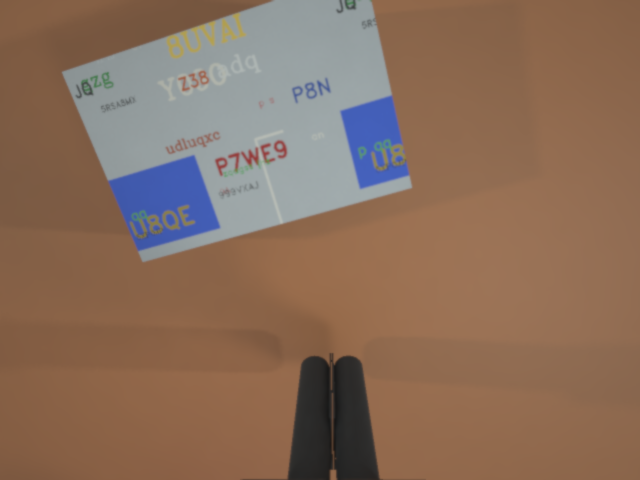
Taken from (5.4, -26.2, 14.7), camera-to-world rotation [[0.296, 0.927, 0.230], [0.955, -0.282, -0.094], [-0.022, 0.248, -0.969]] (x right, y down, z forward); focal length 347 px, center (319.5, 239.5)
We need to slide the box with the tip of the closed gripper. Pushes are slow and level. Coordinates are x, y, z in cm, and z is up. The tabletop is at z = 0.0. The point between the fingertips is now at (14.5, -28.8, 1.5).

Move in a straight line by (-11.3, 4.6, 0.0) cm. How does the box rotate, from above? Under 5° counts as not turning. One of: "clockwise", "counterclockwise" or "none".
counterclockwise
